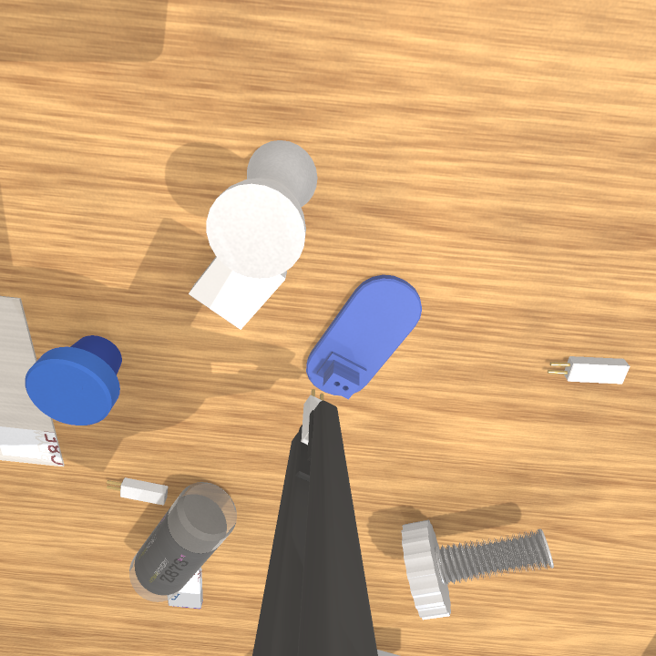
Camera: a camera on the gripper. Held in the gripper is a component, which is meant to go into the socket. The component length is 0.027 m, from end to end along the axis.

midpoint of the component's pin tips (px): [317, 392]
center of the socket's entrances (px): [341, 386]
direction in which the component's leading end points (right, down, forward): [0.00, -0.45, 0.89]
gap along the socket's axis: 1 mm
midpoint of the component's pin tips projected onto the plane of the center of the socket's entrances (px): [317, 390]
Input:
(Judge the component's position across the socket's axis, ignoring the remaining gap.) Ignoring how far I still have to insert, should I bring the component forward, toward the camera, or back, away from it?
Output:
I should bring it forward.
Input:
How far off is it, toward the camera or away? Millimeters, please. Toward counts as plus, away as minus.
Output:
-3 mm
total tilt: 5°
